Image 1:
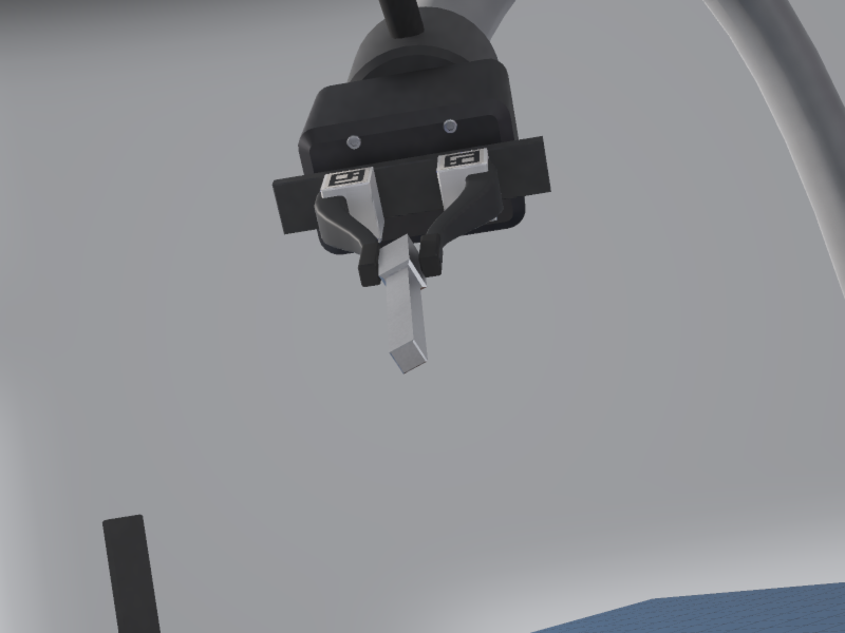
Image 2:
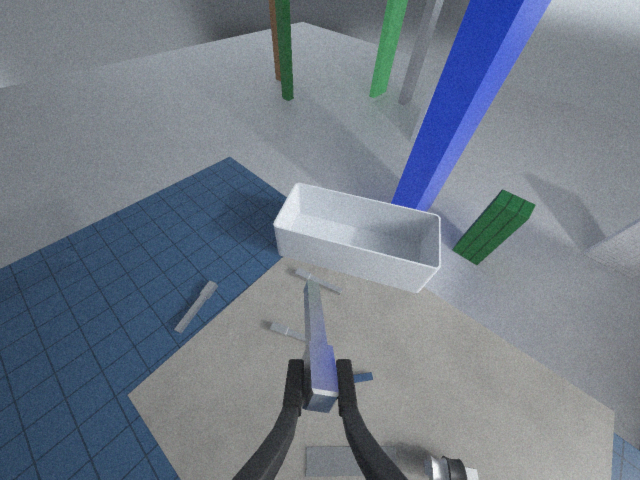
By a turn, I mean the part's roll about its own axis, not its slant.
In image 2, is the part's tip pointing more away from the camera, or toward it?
away
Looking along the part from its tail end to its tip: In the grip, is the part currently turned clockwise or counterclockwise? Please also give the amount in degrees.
clockwise, 20 degrees
